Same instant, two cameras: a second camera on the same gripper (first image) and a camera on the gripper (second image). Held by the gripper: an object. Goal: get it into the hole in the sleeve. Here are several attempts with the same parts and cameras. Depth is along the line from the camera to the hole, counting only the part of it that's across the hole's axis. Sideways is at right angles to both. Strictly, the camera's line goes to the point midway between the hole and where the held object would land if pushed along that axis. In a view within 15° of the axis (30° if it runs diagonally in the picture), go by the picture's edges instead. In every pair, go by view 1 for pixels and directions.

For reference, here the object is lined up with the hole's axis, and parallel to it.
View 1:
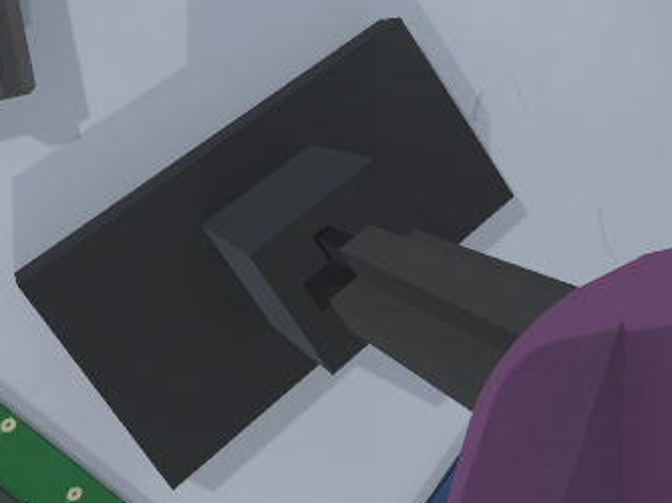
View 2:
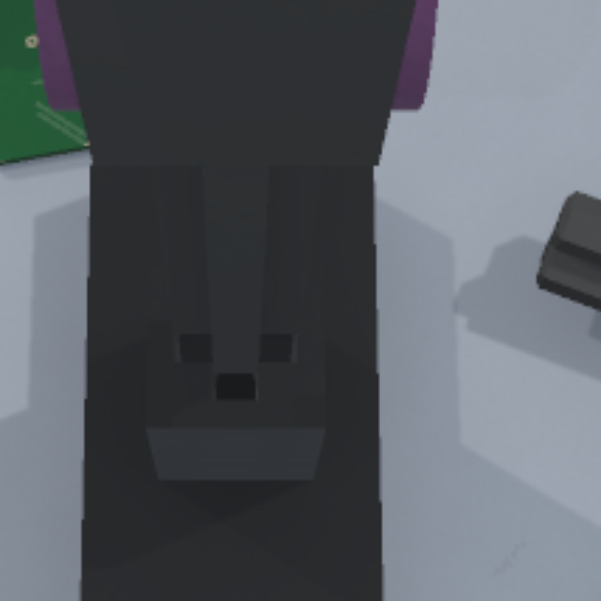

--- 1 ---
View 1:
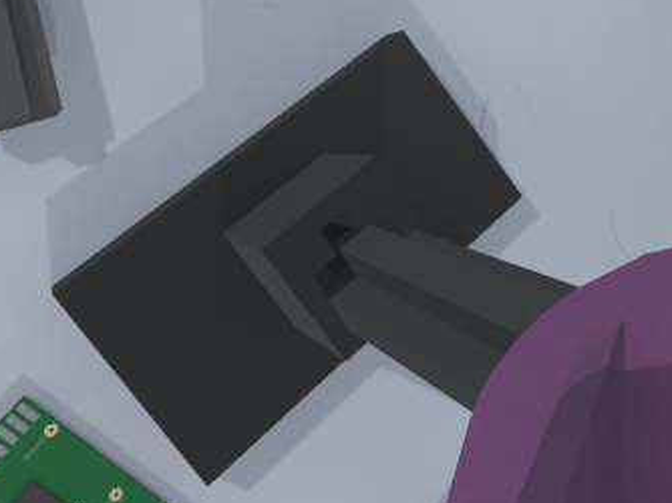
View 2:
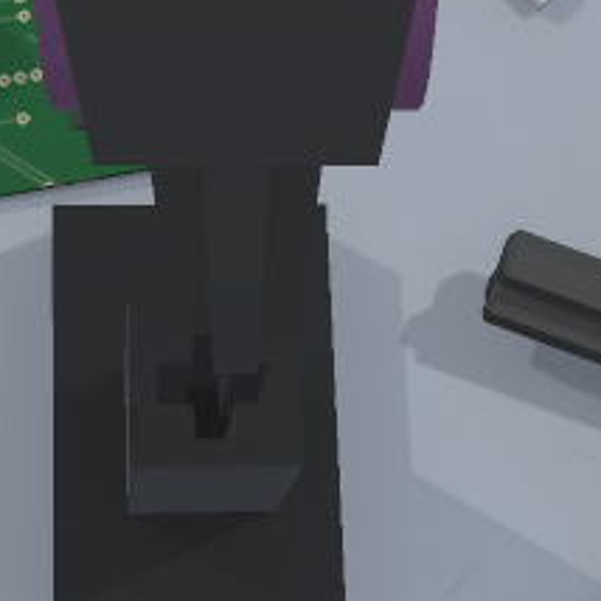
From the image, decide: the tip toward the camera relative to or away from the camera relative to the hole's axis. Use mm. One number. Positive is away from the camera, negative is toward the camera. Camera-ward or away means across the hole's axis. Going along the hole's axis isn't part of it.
-2
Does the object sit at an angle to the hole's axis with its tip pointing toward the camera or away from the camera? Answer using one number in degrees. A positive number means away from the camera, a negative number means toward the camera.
-4
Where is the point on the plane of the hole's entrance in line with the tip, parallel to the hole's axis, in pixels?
(341, 263)

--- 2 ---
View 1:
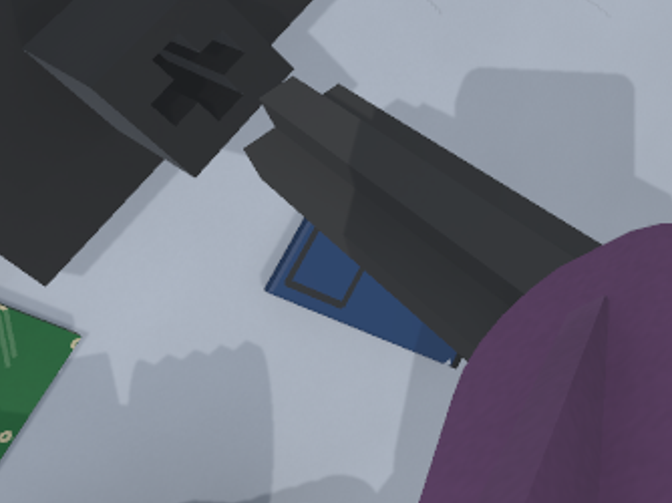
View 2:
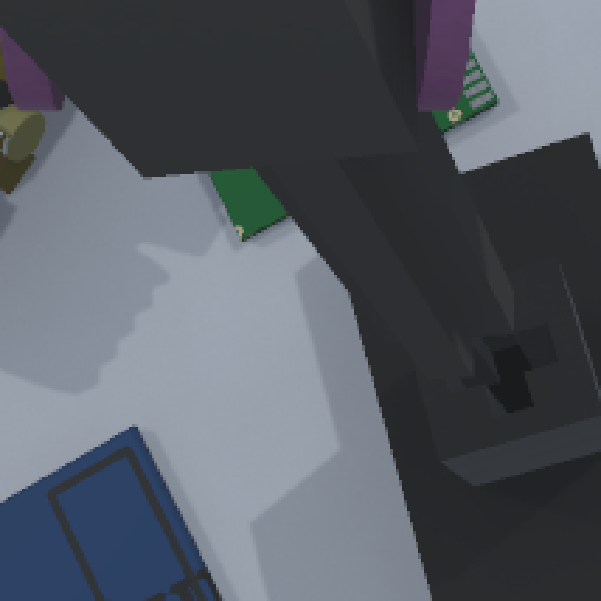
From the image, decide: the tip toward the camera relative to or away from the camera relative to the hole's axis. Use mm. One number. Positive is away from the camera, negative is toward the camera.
2
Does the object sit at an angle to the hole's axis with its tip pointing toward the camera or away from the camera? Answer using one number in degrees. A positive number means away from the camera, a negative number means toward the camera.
2
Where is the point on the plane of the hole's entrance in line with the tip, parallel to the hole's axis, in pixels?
(207, 86)

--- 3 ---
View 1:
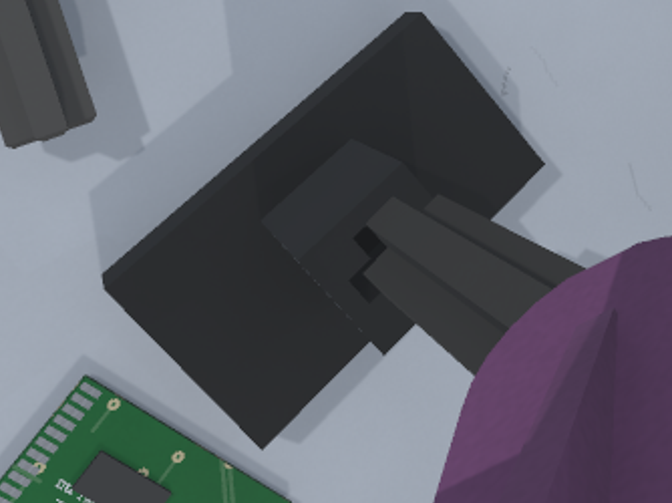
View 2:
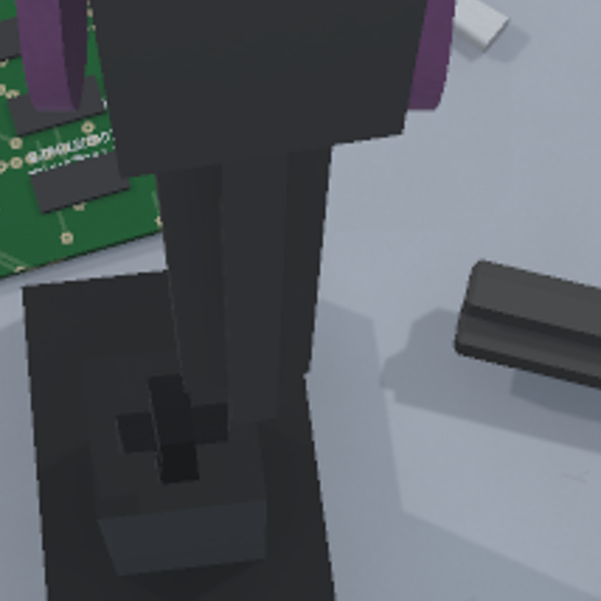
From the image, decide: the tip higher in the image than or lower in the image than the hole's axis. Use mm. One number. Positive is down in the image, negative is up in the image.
-7
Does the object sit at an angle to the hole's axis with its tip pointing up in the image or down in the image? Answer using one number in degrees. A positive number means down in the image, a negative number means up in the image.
0
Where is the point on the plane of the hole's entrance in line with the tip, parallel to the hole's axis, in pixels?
(364, 211)

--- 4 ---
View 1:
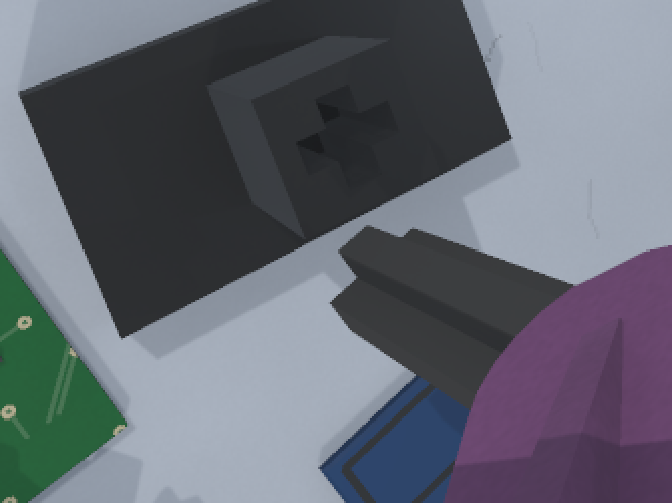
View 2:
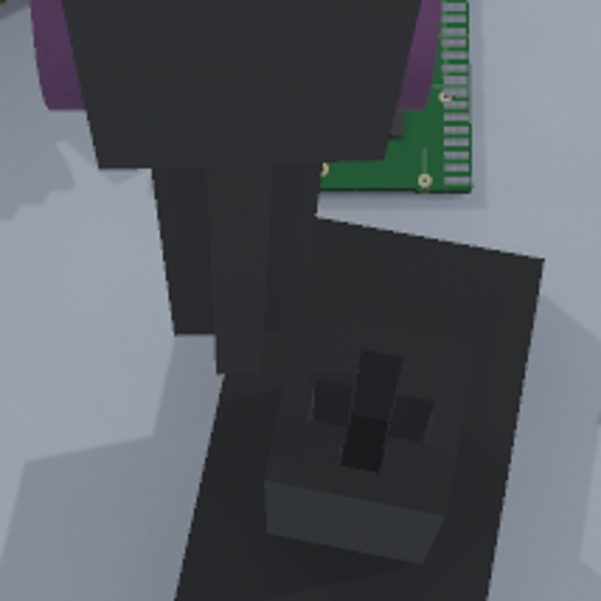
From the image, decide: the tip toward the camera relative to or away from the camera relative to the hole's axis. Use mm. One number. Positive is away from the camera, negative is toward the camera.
10
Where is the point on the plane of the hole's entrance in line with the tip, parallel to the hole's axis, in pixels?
(357, 262)
